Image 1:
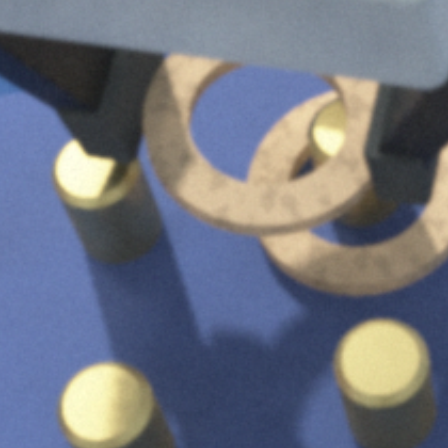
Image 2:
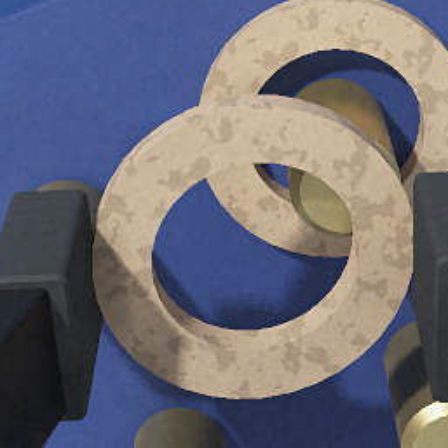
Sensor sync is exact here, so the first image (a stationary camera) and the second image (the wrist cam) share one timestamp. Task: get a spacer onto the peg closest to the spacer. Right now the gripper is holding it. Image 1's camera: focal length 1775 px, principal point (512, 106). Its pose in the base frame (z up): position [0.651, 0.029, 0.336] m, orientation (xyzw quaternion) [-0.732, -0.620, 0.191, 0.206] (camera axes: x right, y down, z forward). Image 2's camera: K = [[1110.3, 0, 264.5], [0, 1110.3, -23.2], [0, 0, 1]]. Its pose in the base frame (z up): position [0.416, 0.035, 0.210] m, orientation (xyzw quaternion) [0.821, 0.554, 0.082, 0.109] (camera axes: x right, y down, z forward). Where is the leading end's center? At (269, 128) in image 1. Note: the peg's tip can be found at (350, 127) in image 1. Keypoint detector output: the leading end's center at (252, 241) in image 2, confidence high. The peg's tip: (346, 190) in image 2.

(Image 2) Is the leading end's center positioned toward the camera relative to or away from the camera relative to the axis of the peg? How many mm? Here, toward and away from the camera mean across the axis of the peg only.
Away, 4.1 mm
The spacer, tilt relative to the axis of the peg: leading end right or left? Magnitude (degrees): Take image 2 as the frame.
Left, 6°
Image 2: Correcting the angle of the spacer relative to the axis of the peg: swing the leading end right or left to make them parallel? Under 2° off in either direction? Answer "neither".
Right
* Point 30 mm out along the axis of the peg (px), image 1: (331, 28)
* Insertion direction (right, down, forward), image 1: [0.02, 0.54, 0.84]
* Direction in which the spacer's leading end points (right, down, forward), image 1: [-0.08, 0.51, 0.86]
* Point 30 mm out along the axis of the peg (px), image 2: (369, 317)
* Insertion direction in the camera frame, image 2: [-0.01, -0.27, 0.96]
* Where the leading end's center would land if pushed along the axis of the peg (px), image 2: (252, 227)
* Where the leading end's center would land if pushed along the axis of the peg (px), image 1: (272, 140)
